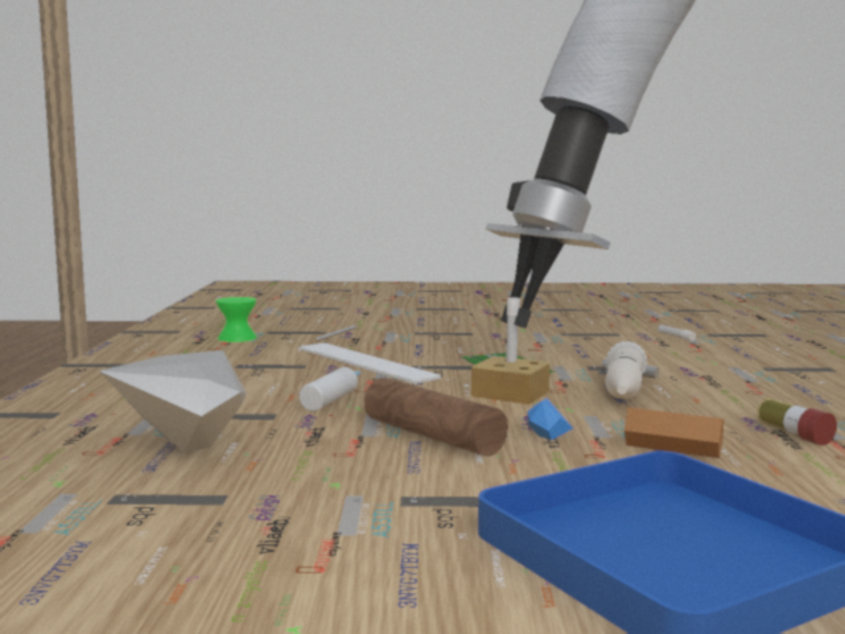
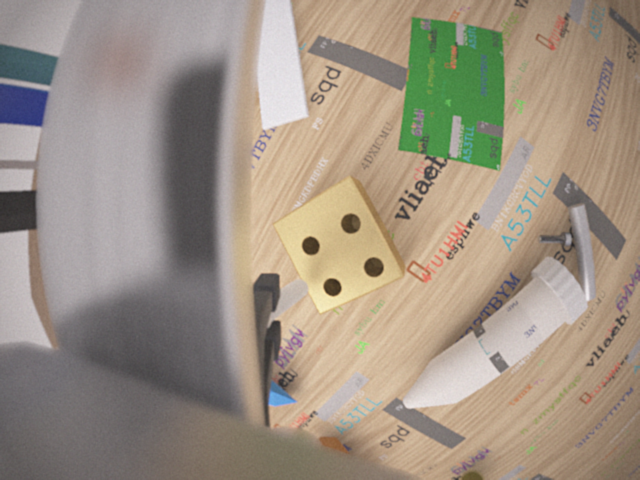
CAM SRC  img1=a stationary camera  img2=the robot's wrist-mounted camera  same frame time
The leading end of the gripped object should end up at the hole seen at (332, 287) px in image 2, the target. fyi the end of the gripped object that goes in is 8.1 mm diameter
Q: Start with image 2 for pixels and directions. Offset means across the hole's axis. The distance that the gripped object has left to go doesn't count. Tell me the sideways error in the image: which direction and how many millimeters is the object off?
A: Left, 13 mm

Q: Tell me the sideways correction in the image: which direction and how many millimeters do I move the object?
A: Right, 13 mm

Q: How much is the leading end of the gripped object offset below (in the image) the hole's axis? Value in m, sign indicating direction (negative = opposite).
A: -0.001

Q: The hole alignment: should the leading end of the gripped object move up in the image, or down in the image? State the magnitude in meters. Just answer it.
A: down, 0.001 m
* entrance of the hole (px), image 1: (524, 368)
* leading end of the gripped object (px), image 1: (511, 361)
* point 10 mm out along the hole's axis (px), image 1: (524, 356)
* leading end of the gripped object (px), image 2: (300, 287)
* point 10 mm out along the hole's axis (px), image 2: (325, 293)
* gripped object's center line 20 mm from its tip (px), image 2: (280, 301)
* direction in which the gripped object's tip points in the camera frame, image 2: [0.31, -0.10, 0.94]
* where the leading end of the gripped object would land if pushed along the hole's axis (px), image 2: (306, 283)
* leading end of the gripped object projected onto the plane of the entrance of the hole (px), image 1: (511, 370)
